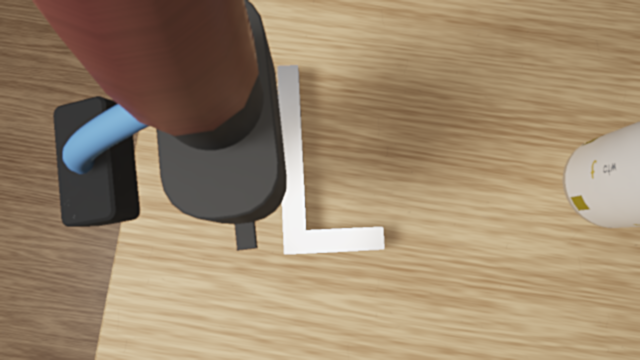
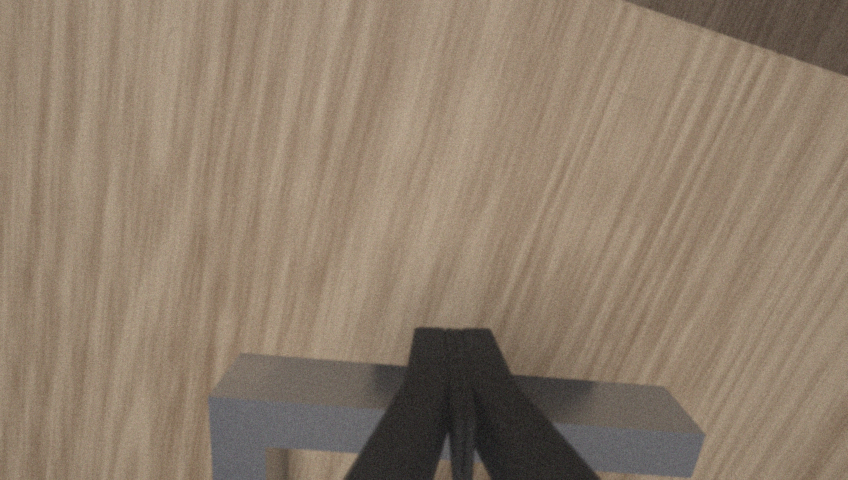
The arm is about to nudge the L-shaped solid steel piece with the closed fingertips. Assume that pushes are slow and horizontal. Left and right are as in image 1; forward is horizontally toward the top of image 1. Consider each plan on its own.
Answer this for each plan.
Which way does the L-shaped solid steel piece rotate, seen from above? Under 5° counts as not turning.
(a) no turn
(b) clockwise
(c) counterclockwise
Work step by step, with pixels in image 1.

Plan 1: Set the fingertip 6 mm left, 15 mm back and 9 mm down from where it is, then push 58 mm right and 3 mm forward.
Center of mass: (306, 182)
Path: (254, 185) to (326, 181)
The line of the push goes through the center of mass.
That leaves almost no lever to turn it.
Answer: a

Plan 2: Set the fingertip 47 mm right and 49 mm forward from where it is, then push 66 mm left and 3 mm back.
Center of mass: (306, 182)
Path: (321, 104) to (238, 108)
Looking along the push, its line passes 61 mm right of the center of mass.
Pushing on the right turns it counterclockwise.
Answer: c

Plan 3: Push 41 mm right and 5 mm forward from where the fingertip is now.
Center of mass: (306, 182)
Path: (261, 165) to (313, 159)
Looking along the push, its line passes 17 mm left of the center of mass.
Pushing on the left turns it clockwise.
Answer: b

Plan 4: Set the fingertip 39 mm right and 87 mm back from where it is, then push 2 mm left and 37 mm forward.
Center of mass: (306, 182)
Path: (310, 277) to (308, 229)
The line of the push goes through the center of mass.
That leaves almost no lever to turn it.
Answer: a

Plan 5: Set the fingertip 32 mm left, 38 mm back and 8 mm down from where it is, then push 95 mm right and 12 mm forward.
Center of mass: (306, 182)
Path: (222, 214) to (342, 199)
Looking along the push, its line passes 16 mm right of the center of mass.
Pushing on the right turns it counterclockwise.
Answer: c

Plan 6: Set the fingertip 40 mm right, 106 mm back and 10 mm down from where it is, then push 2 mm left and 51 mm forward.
Center of mass: (306, 182)
Path: (312, 300) to (309, 235)
The line of the push goes through the center of mass.
That leaves almost no lever to turn it.
Answer: a

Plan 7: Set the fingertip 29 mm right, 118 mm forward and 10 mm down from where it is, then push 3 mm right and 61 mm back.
Center of mass: (306, 182)
Path: (299, 27) to (302, 98)
The line of the push goes through the center of mass.
That leaves almost no lever to turn it.
Answer: a

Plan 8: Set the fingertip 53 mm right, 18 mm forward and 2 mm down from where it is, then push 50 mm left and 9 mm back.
Center of mass: (306, 182)
Path: (328, 143) to (265, 154)
Looking along the push, its line passes 27 mm right of the center of mass.
Pushing on the right turns it counterclockwise.
Answer: c
